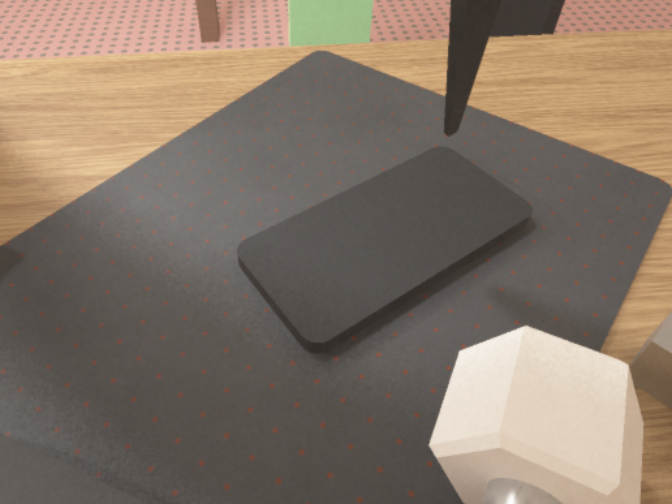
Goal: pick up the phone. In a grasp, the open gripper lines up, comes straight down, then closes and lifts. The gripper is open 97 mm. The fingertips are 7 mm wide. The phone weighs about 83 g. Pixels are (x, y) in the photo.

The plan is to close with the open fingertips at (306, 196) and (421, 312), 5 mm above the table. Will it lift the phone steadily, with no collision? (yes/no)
yes
